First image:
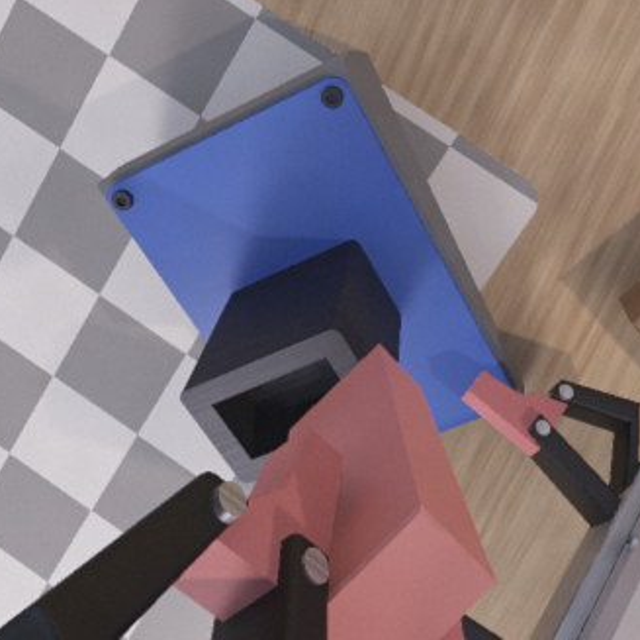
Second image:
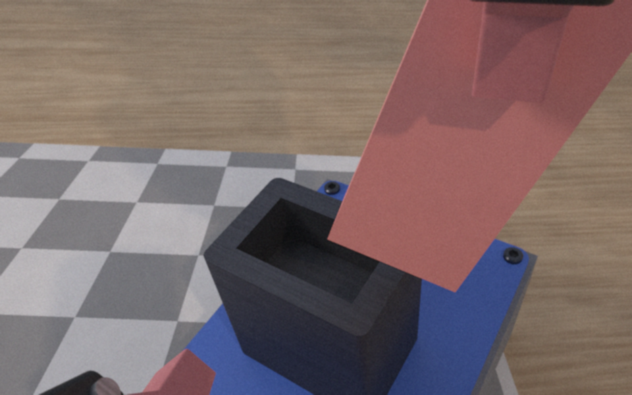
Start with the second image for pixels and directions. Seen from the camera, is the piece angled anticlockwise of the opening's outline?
Yes
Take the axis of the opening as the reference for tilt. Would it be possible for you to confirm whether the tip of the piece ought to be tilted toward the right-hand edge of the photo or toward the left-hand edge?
It ought to be tilted toward the right-hand edge.
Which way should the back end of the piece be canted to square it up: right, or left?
It should be canted left.
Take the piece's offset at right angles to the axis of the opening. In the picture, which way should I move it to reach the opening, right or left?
left
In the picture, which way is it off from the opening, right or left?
right
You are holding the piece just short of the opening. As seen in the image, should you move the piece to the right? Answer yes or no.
No
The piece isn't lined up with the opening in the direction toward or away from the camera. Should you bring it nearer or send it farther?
Farther
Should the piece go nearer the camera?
No
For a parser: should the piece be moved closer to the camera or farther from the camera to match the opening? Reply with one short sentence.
It should be moved farther from the camera.
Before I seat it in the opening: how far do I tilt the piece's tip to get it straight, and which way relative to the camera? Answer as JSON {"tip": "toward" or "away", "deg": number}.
{"tip": "away", "deg": 3}
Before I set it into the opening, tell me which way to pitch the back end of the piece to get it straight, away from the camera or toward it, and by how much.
Toward the camera by 3°
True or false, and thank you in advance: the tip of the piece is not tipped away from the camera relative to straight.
True
